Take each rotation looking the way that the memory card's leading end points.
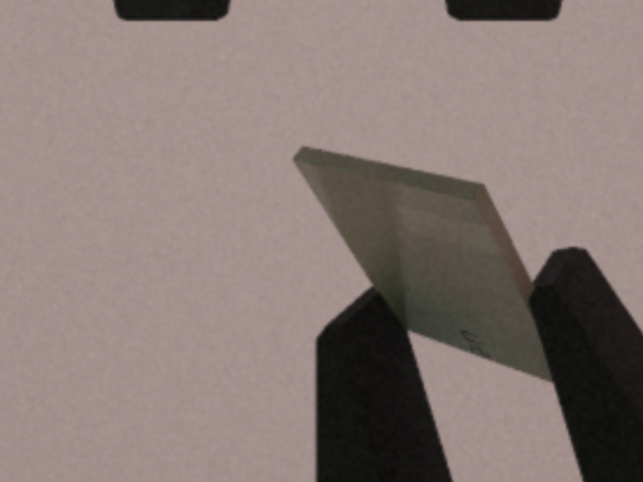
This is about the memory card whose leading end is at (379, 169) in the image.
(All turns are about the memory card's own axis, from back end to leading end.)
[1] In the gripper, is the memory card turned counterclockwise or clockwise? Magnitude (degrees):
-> 27.2 degrees counterclockwise
